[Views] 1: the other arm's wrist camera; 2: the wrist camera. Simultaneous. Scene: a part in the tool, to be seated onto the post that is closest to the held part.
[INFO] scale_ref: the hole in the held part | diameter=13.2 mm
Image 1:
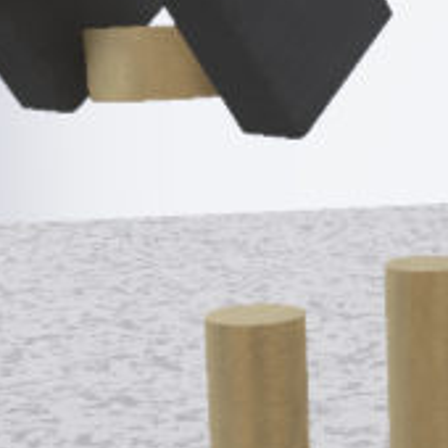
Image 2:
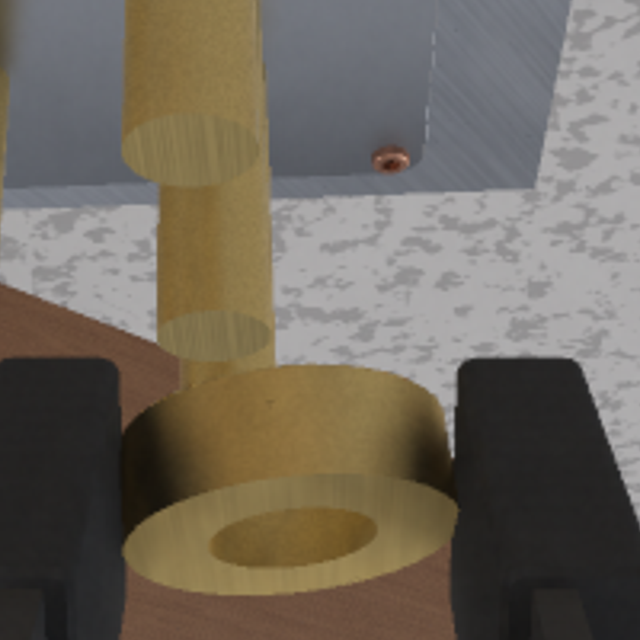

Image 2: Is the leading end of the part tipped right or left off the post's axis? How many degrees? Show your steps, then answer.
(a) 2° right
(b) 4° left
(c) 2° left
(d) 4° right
Leading end at (282, 433)
10 mm back along its center line: (294, 555)
If it were straight, that would be at (286, 555)
The difference has a component of 8.6 px right
At about 13.0 px/mm, that's 8.6 / 13.0 = 0.7 mm
Its rear end leans asin(0.7 / 10) = 4° that way, so its leading end points left
=> b

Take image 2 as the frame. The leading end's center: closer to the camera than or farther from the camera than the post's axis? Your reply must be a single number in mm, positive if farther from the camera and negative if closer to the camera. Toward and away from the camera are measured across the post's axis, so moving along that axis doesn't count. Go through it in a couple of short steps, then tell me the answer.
Image 2: leading end at (282, 433), post at (190, 151)
Image 1: leading end at (201, 94), post at (255, 314)
Let g be the gap along the axis, d the offset away from image 2's camera, and s the offset to the right in image 2
s ≈ 7.3 mm
In image 2 it looks 22.7 mm out along the axis: 0.85 g + 0.53 d - 0.02 s = 22.7
In image 1 it looks -5.3 mm across the axis (right is positive): 0.68 d - 0.73 s = -5.3
Solving: g = 26.9 mm, d = 0.0 mm
=> 0.0
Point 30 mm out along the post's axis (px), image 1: (245, 71)
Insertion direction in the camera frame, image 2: [-0.03, -0.83, 0.56]
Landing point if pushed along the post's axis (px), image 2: (272, 149)
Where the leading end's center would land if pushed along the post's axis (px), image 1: (211, 307)

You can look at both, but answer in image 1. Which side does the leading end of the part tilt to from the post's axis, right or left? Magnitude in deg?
Right, 3°
